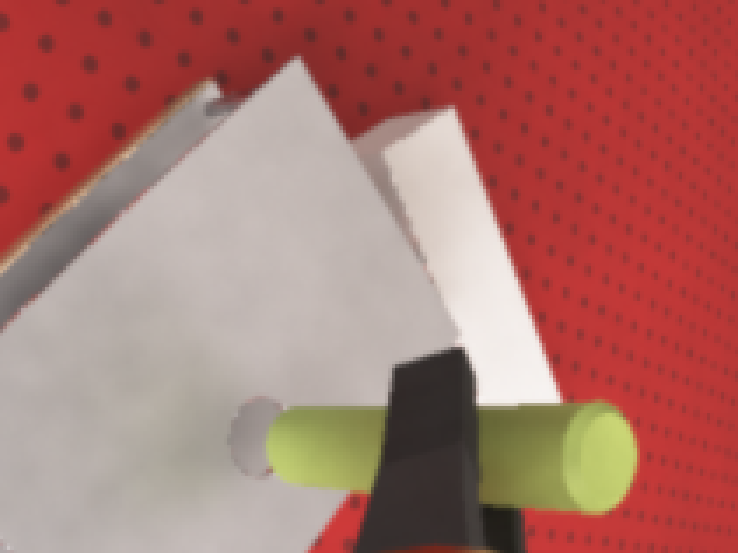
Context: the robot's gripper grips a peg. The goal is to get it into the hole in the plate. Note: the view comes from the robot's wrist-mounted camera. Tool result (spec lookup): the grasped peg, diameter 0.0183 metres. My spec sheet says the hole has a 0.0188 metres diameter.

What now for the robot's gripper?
Swing the peg's tail end 2 degrees down in the image and 7 degrees farther from the camera, pivoting on its tip. Shift the peg 0.0008 m up in the image and 0.0005 m farther from the camera. Then slide it straight in.
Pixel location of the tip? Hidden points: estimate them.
[295, 445]
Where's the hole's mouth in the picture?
[263, 437]
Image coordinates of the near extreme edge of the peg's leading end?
[269, 441]
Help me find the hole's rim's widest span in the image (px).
78 px
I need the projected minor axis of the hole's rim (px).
61 px
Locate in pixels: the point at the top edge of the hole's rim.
[268, 398]
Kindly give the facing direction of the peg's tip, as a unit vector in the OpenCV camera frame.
[-0.67, 0.11, 0.73]
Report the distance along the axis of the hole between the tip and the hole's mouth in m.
0.0128 m
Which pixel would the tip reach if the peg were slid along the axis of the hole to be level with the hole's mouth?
[261, 440]
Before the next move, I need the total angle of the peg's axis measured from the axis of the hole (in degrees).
8 degrees
